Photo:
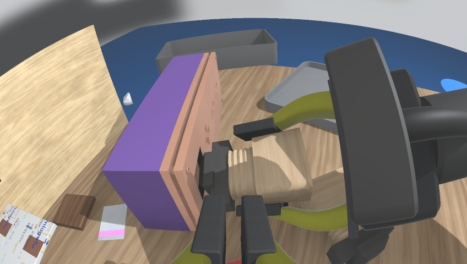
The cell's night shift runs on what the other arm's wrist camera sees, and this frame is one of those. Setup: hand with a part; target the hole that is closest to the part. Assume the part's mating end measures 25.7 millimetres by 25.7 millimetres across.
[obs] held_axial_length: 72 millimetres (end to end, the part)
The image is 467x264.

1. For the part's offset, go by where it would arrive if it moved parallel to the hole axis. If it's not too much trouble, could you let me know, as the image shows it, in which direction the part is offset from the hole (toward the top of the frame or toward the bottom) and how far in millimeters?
Toward the bottom of the frame, 3 mm
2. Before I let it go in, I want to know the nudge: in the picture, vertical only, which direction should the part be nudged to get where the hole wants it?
Up
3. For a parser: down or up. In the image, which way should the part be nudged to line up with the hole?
up
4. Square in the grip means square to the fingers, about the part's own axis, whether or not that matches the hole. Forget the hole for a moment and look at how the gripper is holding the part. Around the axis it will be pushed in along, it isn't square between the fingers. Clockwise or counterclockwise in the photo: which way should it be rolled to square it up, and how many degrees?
counterclockwise, 20 degrees
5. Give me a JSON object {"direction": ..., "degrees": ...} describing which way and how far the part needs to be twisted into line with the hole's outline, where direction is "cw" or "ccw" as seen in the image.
{"direction": "cw", "degrees": 13}
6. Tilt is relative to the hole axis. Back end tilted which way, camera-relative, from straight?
Toward the camera.
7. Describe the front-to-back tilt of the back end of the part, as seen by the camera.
Leaning toward the camera
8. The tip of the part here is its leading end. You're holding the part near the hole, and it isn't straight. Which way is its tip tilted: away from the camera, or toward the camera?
away
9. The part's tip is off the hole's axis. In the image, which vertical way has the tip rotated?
Down
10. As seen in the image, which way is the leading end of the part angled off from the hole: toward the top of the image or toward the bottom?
bottom
